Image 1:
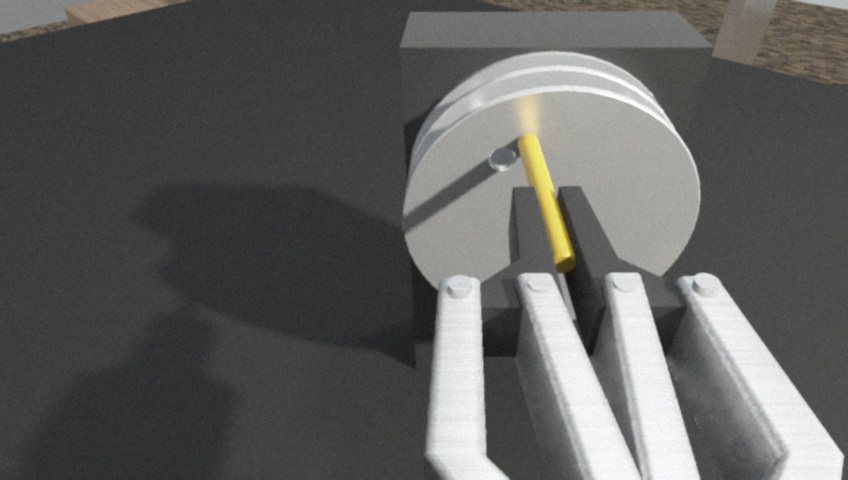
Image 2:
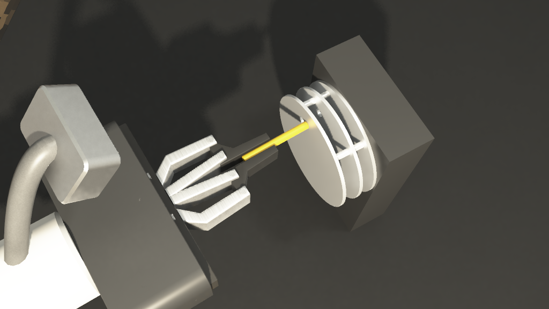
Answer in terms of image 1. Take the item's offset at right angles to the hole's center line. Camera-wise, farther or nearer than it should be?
Nearer
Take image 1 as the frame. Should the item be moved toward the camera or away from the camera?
away from the camera
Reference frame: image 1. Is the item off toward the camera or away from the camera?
toward the camera
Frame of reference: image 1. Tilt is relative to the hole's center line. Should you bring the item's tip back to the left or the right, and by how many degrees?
The right, 3°
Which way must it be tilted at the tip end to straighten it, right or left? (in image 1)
right
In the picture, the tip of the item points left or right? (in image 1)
left
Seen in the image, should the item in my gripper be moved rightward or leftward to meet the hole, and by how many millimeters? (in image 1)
Leftward, 8.1 mm
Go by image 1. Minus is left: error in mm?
8.1 mm
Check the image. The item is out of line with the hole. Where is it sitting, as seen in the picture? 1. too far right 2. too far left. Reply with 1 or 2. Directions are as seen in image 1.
1
